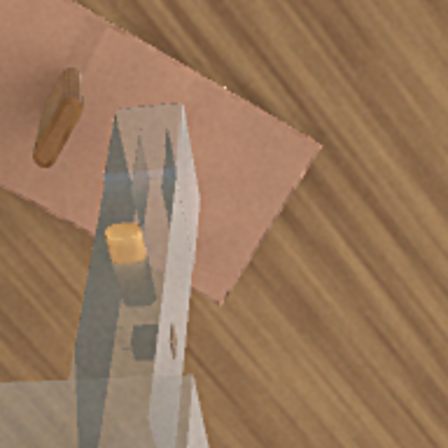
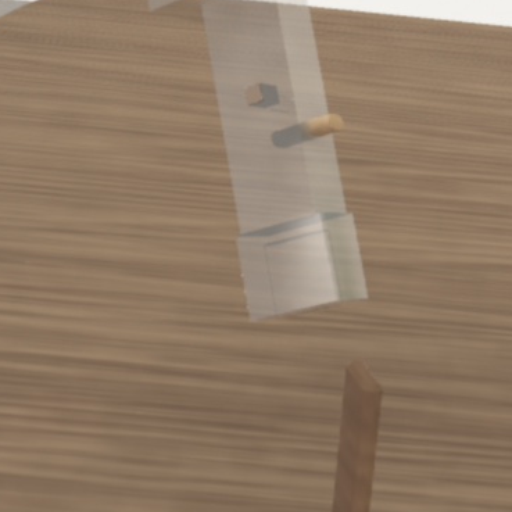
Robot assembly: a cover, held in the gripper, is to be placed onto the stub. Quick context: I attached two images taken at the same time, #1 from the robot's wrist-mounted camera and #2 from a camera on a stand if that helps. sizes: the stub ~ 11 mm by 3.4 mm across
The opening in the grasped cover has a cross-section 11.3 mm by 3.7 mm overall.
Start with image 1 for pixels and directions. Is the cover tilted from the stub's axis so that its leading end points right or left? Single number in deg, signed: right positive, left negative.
8
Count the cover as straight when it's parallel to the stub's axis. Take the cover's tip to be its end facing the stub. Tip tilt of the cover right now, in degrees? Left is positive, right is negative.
-8°
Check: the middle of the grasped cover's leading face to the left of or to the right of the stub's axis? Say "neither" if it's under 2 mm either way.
Right
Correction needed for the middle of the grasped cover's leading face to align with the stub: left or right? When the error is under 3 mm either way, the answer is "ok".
Left
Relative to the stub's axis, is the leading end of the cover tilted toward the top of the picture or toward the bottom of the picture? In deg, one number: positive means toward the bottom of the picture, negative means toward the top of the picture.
-28
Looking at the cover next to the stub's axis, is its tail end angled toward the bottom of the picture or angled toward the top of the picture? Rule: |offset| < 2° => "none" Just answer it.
Down
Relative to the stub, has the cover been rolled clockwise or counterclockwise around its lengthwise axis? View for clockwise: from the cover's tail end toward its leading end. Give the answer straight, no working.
Counterclockwise
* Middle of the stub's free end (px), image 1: (57, 133)
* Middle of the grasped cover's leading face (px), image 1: (159, 155)
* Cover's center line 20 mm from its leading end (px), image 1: (144, 261)
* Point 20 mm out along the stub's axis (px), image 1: (55, 158)
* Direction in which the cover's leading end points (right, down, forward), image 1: [0.14, -0.73, 0.67]
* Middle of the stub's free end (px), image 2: (364, 372)
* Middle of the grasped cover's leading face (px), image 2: (309, 311)
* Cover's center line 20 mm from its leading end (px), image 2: (286, 180)
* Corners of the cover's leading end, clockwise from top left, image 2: (248, 322), (338, 302), (370, 299), (282, 319)
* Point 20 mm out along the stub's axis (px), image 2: (376, 254)
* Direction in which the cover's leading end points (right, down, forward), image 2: [0.18, 0.98, -0.12]
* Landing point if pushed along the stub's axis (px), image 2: (302, 393)
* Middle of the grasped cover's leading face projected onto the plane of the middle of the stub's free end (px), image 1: (152, 139)
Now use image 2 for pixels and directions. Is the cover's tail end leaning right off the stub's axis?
No
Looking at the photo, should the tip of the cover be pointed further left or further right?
It should be pointed further left.
